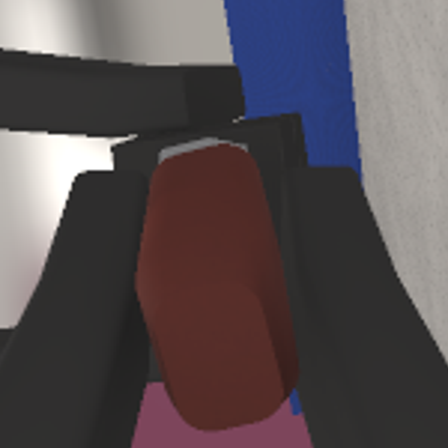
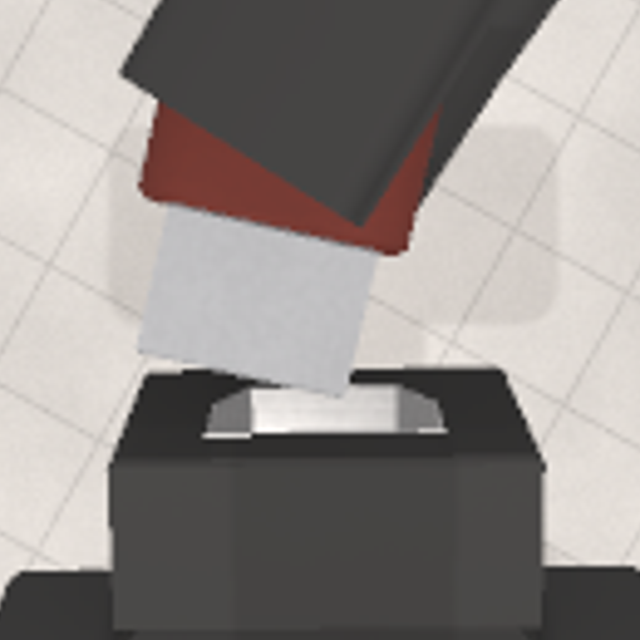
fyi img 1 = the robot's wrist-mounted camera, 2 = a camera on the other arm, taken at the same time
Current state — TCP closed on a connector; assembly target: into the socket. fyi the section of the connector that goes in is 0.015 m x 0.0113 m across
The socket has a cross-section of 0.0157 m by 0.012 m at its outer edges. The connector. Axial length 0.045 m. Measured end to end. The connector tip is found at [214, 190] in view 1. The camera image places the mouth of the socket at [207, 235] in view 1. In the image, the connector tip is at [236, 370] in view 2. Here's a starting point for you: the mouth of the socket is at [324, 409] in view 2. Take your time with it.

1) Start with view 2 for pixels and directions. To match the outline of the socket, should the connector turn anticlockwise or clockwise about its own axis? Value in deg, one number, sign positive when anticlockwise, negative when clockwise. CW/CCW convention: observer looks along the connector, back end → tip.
-4
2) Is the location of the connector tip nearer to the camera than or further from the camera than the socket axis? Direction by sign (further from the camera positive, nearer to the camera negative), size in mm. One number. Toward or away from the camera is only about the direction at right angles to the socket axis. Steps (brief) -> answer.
View 2: tip at [236, 370], socket at [324, 409]
View 1: tip at [214, 190], socket at [207, 235]
Let g be the gap along the axis, d the offset away from view 2's camera, and s the offset to the right in view 2
s ≈ -6.3 mm
In view 2 it looks 2.9 mm out along the axis: 0.96 g + 0.27 d + 0.01 s = 2.9
In view 1 it looks -4.7 mm out along the axis: 0.29 g - 0.82 d + 0.49 s = -4.7
Solving: g = 2.3 mm, d = 2.8 mm
Final answer: 2.8
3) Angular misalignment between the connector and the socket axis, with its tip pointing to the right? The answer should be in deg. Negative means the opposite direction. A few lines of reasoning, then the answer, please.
Tip at [236, 370]
10 mm back along its center line: [267, 237]
If it were straight, that would be at [233, 235]
The difference has a component of 33.4 px to the right
At about 13.82 px/mm, that's 33.4 / 13.82 = 2.4 mm
Its back end leans asin(2.4 / 10) = 14° that way, so its tip points to the left
Final answer: -14
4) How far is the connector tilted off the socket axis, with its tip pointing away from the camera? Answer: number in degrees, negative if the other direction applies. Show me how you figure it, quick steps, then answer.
If it were straight, the connector would be seen about 76° from end-on
It's seen about 86° from end-on
Its back end leans 86 - 76 = 10° further from the camera, so its tip points nearer to the camera
Final answer: -10
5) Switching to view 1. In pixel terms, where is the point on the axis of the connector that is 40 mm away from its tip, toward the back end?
[218, 334]
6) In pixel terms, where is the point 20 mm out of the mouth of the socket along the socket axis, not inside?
[170, 267]
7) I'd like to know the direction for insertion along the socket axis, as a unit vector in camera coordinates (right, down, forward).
[0.25, 0.01, 0.97]
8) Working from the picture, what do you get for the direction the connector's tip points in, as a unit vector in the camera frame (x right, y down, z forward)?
[0.03, -0.20, 0.98]
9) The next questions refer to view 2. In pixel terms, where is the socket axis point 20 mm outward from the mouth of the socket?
[321, 130]
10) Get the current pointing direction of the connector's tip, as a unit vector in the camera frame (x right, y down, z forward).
[-0.23, 0.97, 0.04]
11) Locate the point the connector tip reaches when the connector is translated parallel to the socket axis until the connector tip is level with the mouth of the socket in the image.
[237, 400]
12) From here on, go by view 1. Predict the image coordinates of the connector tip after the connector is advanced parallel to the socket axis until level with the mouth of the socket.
[218, 187]
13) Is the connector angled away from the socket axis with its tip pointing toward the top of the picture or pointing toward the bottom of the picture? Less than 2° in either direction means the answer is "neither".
up
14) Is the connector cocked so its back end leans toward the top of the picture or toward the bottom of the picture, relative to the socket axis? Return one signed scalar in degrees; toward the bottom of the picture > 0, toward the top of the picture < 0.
12
